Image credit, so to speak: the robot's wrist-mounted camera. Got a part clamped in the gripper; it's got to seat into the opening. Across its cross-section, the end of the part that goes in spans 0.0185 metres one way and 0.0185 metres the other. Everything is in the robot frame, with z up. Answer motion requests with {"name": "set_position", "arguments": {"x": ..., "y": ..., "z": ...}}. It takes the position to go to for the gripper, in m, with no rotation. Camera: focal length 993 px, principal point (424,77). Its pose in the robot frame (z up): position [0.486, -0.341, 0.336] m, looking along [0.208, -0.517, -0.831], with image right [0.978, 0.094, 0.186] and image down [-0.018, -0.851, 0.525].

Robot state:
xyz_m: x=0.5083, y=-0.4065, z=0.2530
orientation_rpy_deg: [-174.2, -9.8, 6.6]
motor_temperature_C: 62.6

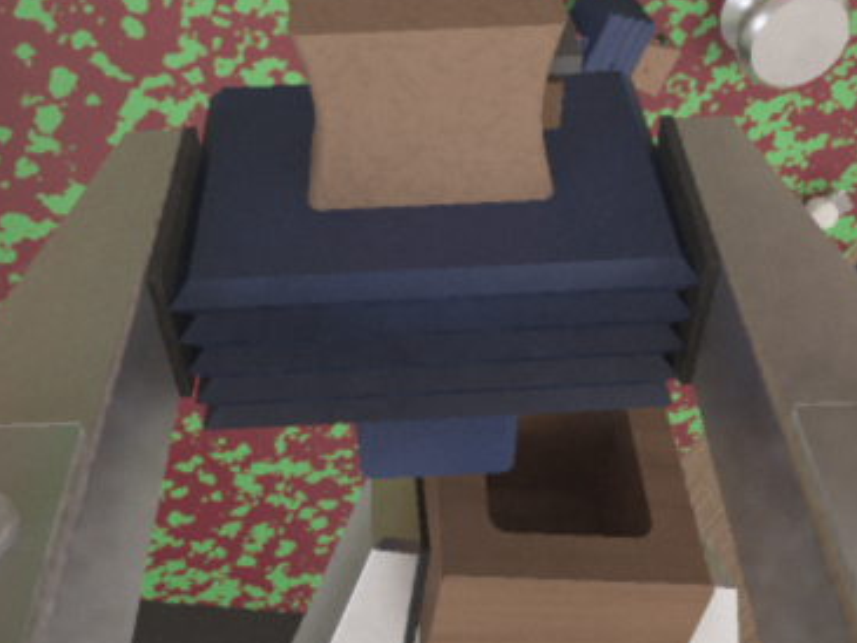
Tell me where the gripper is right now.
x=0.5083, y=-0.4065, z=0.2530
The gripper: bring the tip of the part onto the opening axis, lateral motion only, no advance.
{"name": "set_position", "arguments": {"x": 0.5240, "y": -0.4068, "z": 0.2597}}
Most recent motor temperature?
62.6 C
